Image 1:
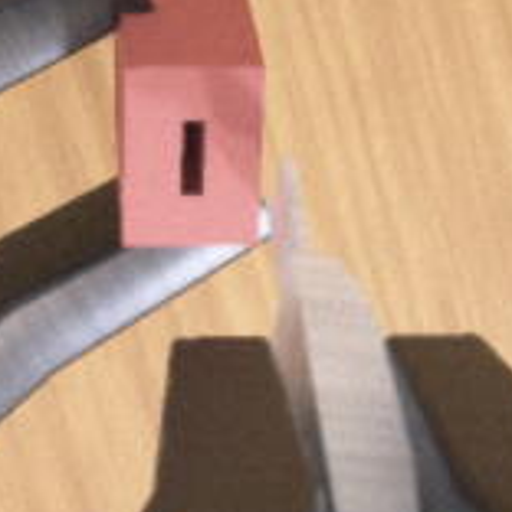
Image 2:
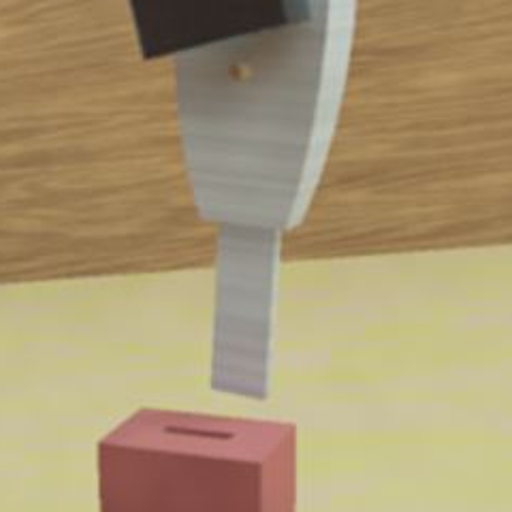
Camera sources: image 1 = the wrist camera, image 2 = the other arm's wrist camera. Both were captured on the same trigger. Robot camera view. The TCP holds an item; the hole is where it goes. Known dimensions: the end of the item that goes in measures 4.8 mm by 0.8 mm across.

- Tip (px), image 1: (280, 188)
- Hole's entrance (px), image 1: (192, 158)
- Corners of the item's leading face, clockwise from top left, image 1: (281, 155), (294, 157), (280, 220), (267, 219)
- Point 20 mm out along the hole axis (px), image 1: (214, 310)
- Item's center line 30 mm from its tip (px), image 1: (332, 476)
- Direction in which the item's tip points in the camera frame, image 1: [0.02, -0.48, 0.88]
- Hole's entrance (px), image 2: (197, 432)
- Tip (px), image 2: (239, 394)
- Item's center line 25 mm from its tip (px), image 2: (259, 68)
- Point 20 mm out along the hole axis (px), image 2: (194, 168)
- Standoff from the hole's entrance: 1.5 mm
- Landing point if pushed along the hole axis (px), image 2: (239, 412)
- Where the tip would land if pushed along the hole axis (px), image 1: (278, 178)
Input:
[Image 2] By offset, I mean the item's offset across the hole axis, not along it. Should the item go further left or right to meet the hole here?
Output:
left
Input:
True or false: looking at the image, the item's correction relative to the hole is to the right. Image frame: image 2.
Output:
False
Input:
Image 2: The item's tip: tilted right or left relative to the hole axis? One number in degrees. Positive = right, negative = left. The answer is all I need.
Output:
-3
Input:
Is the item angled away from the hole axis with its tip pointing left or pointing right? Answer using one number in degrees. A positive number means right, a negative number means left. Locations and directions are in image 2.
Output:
-3
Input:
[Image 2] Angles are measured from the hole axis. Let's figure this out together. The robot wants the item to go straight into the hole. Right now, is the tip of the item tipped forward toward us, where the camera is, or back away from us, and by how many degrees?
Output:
Back away from us, 2 degrees.
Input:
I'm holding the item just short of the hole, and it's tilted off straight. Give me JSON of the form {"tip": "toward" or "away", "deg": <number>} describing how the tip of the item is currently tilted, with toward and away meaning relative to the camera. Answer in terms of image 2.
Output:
{"tip": "away", "deg": 2}
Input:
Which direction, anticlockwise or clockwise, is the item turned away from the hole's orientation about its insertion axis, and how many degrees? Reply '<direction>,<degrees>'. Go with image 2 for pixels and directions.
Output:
clockwise,8
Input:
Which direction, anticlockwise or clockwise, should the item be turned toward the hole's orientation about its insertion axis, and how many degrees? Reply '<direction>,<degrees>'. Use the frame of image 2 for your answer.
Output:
anticlockwise,8
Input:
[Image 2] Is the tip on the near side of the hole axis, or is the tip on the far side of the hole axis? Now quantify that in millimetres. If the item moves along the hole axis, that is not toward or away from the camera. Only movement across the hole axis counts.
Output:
Far side, 4.8 mm
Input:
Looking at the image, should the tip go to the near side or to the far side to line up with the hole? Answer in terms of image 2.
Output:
Near side
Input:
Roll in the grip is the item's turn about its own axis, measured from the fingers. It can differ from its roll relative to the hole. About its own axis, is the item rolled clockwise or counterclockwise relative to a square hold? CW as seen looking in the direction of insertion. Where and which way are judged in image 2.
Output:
Clockwise
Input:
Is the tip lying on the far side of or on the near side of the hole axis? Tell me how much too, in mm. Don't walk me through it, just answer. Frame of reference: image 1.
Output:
Far side, 2.5 mm
